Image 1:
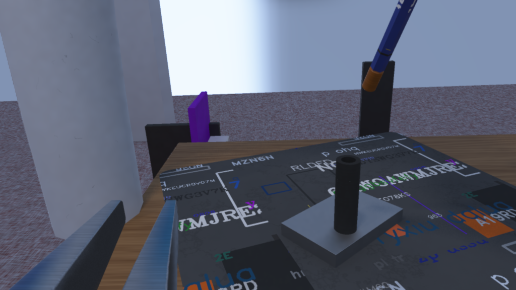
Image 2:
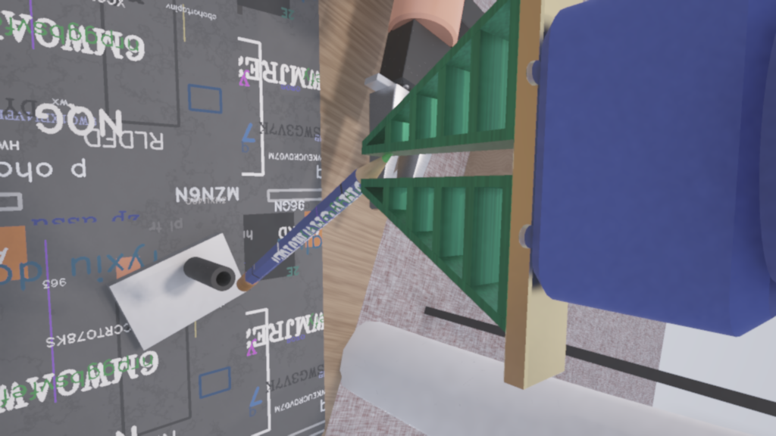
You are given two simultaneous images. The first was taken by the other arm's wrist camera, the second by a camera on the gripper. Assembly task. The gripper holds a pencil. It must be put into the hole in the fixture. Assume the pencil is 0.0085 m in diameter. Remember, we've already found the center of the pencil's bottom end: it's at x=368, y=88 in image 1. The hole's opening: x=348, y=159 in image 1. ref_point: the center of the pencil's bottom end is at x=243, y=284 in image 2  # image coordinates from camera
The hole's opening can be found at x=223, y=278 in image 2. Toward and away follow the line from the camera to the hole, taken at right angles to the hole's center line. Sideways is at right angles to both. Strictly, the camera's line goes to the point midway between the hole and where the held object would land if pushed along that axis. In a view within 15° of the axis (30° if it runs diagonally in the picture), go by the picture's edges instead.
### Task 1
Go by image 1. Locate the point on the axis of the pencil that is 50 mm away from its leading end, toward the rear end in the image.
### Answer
x=403, y=11
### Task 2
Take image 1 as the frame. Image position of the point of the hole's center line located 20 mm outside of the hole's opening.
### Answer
x=349, y=131
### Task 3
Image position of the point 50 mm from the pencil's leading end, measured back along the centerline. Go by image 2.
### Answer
x=276, y=255
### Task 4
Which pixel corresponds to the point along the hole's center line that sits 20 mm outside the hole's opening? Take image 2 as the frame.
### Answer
x=236, y=283
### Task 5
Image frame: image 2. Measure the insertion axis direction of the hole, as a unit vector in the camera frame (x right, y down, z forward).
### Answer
[-0.67, -0.05, 0.74]
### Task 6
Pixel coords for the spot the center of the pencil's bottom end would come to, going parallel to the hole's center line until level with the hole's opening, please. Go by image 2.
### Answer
x=210, y=272
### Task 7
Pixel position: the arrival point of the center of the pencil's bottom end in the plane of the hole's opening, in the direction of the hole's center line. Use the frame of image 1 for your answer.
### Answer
x=363, y=160
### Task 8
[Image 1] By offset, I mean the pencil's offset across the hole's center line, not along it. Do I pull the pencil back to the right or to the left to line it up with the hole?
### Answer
left
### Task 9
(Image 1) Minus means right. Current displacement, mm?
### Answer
-9.7 mm
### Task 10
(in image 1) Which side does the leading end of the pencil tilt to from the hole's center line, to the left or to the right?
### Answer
left
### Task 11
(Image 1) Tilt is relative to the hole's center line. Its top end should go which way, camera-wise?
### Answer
Away from the camera.
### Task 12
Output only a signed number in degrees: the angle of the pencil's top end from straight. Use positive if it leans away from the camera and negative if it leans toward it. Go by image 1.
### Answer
-20.5
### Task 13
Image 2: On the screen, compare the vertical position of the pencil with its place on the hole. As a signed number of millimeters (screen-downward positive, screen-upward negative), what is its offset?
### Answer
-1.0 mm
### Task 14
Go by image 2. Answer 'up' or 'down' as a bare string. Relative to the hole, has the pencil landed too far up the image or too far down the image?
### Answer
up
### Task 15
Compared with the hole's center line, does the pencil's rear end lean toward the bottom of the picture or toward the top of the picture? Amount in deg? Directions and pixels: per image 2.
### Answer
up, 21.2°
